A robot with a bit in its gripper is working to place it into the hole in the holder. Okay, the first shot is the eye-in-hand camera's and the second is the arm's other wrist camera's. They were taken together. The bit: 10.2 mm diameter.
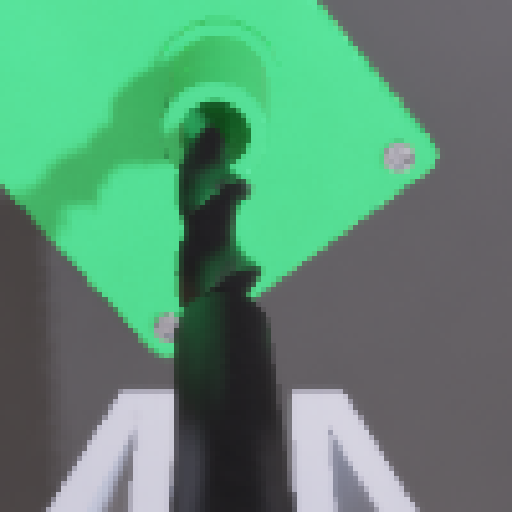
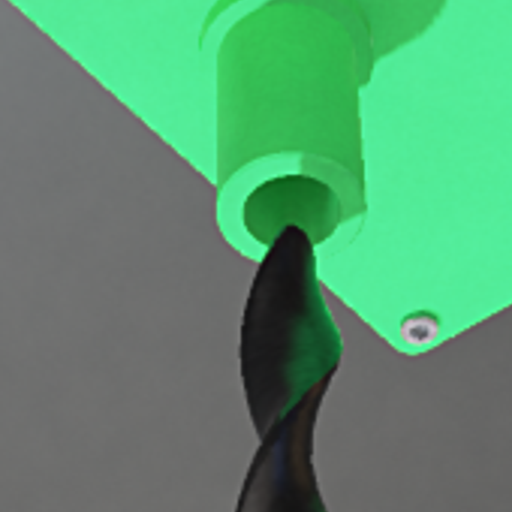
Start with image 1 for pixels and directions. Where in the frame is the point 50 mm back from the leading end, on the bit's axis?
(222, 322)

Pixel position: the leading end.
(213, 158)

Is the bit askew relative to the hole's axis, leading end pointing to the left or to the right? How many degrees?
Left, 3°

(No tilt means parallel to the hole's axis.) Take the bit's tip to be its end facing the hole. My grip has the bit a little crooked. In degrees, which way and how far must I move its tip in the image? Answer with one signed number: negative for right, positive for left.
-3°

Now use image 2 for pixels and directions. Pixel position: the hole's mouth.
(291, 213)

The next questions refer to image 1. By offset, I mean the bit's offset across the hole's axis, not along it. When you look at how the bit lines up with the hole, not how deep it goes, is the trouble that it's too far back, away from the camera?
Yes

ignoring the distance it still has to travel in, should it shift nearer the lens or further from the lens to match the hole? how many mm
nearer the lens, 1 mm

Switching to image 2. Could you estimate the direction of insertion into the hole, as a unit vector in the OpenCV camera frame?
[-0.01, -0.83, 0.56]

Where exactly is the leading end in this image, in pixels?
(293, 260)

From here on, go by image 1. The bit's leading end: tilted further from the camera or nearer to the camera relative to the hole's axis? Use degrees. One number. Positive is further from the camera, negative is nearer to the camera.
1

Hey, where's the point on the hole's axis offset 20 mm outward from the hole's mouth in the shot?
(210, 187)

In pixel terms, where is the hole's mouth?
(214, 134)

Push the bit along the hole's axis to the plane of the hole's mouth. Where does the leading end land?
(214, 139)

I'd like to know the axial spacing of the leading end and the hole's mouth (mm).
8 mm

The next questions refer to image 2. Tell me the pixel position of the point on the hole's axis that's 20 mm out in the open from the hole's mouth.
(297, 353)

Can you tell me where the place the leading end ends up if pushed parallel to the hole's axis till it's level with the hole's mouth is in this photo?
(291, 208)

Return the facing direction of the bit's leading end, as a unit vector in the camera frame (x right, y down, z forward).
[0.03, -0.83, 0.56]

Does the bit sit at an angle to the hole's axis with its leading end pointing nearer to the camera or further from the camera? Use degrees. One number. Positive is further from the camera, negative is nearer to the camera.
0

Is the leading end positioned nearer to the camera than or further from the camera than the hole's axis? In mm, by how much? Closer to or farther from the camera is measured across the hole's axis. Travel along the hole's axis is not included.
Nearer, 1 mm

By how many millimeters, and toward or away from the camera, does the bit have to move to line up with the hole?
1 mm away from the camera.
